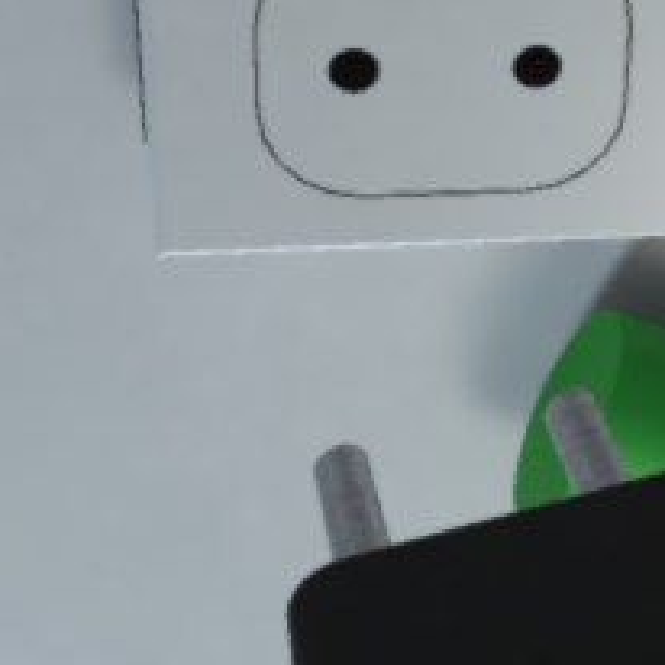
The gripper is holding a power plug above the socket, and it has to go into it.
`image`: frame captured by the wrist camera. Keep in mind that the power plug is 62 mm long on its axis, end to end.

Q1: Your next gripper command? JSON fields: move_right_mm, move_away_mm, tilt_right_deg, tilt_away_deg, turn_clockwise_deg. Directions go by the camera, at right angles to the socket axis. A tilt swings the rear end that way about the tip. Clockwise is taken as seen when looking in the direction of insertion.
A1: {"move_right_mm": 0.7, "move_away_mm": -10.0, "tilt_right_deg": -12, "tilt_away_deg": -1, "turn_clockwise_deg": 3}
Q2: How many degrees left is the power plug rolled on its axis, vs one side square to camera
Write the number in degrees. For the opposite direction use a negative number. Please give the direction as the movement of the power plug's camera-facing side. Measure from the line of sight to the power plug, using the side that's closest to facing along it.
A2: -12
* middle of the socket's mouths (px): [446, 68]
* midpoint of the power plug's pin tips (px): [456, 432]
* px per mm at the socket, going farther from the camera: 8.4
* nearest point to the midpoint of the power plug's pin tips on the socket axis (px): [460, 332]
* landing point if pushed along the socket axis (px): [443, 151]
